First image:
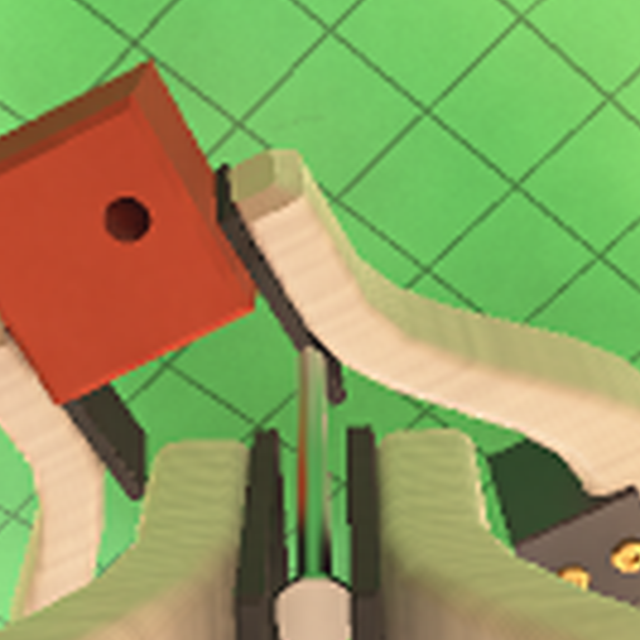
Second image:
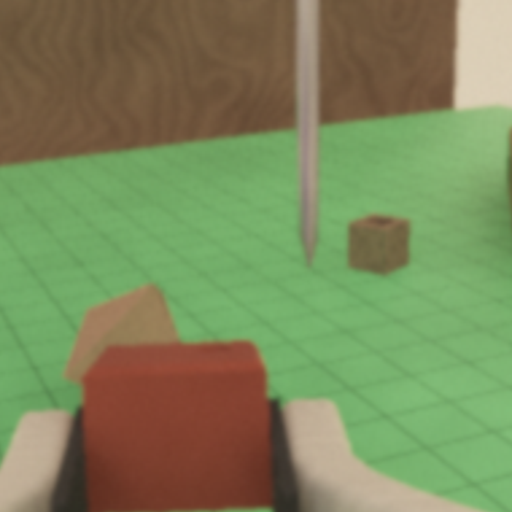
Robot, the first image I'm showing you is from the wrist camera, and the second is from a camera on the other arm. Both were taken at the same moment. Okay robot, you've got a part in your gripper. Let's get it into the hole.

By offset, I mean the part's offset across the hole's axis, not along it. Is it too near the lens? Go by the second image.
Yes
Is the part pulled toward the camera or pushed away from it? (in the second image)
pulled
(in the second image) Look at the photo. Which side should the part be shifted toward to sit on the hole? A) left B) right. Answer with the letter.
A
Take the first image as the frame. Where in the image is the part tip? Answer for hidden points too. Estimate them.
(309, 347)
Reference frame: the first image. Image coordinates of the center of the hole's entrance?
(126, 219)
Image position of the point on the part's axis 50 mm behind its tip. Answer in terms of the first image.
(314, 583)
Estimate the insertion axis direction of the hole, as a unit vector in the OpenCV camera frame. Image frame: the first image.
[-0.03, -0.34, 0.94]
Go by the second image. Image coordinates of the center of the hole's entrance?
(213, 348)
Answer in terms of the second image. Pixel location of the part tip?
(309, 267)
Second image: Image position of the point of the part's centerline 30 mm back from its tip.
(306, 28)
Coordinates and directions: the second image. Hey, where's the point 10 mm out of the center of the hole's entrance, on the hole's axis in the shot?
(210, 281)
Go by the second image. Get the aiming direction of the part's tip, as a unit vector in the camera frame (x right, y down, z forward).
[0.02, 0.99, 0.11]
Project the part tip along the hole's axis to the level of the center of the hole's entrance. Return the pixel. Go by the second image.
(312, 361)
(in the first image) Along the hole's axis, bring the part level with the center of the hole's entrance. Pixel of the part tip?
(311, 308)
